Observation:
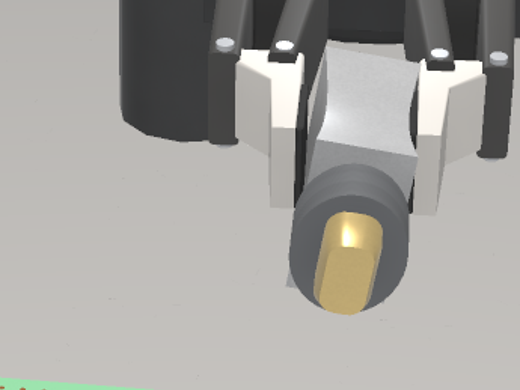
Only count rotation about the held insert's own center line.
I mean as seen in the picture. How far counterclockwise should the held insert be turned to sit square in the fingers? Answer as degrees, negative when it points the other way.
8.4
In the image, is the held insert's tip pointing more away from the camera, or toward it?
toward
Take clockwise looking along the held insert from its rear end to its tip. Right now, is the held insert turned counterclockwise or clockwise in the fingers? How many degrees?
8.4 deg counterclockwise
